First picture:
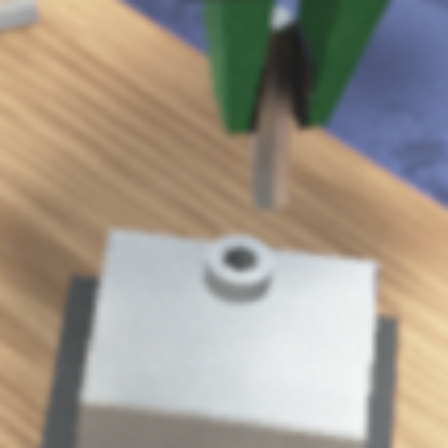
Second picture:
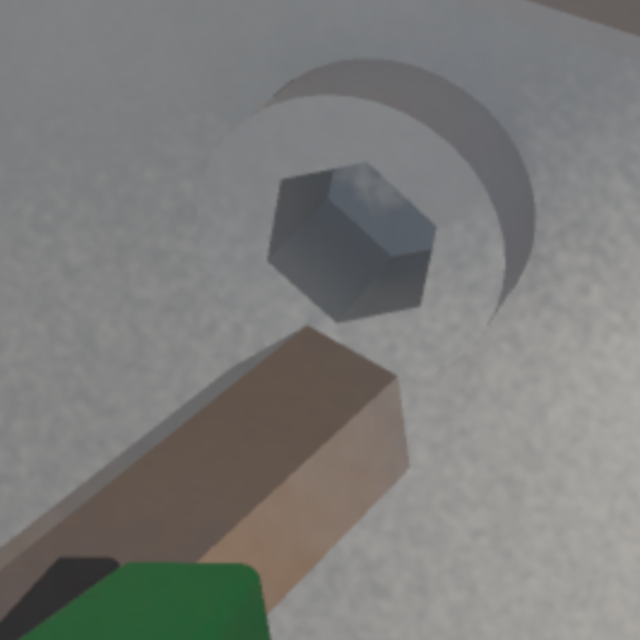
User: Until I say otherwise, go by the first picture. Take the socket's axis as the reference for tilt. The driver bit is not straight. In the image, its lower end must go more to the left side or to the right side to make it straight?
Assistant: left
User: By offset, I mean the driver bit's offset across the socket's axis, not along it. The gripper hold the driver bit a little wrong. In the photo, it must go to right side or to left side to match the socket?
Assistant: Left side
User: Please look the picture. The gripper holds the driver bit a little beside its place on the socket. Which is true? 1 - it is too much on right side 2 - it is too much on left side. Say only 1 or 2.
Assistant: 1
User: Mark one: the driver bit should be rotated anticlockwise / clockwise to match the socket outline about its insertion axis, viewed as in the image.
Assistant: clockwise
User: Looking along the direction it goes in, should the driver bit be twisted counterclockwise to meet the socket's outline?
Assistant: No.
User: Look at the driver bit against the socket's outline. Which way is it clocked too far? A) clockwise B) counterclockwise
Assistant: B
